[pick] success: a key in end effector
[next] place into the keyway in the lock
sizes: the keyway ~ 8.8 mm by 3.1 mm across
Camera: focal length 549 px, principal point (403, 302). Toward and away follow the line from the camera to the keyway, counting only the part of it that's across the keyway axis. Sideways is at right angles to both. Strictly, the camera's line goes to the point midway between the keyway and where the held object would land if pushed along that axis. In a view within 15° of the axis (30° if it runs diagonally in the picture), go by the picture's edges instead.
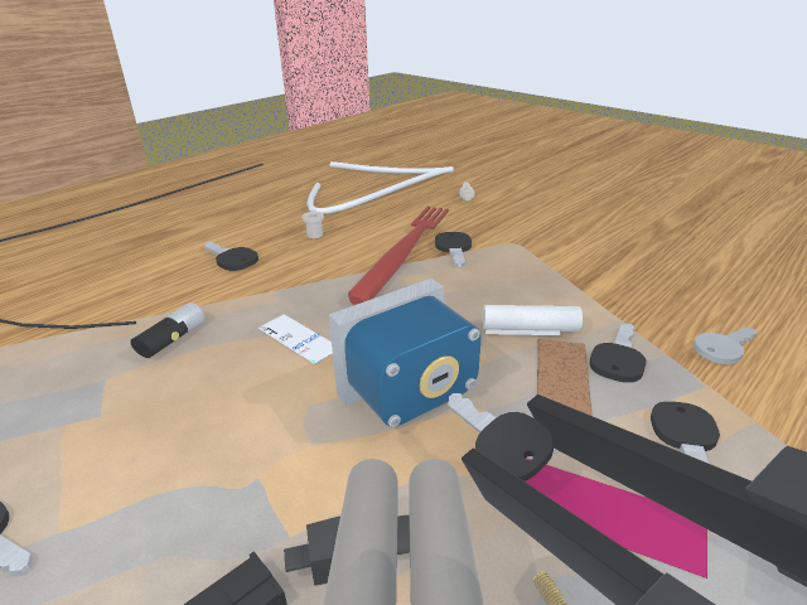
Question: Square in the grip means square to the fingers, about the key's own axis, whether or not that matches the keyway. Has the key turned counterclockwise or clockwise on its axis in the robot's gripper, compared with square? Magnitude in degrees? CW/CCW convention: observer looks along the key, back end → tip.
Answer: 0°
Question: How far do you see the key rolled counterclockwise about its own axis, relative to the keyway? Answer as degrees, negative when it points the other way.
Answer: 18
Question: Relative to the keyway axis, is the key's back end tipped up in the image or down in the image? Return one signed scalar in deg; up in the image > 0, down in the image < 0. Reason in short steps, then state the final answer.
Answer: Tip at (451, 396)
50 mm back along its center line: (540, 466)
If it were straight, that would be at (536, 473)
The difference has a component of 7.4 px up in the image
At about 2.75 px/mm, that's 7.4 / 2.75 = 2.7 mm
Its back end leans asin(2.7 / 50) = 3° that way, so its tip points down in the image
Answer: 3
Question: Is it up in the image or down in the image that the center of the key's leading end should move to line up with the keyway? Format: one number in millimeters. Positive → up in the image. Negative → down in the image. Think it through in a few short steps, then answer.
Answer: Tip at (451, 396), keyway at (440, 378)
Gap along the axis ≈ 10.5 mm
Pushed straight in, it lands at (437, 383)
Its miss has a component of 6.4 px down in the image
Scale that way ≈ 2.27 px/mm
Offset = 6.4 / 2.27 = 2.8 mm
Answer: 2.8
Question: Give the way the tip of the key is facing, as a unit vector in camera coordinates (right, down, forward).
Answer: [-0.58, -0.38, 0.72]
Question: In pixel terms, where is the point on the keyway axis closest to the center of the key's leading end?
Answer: (455, 391)
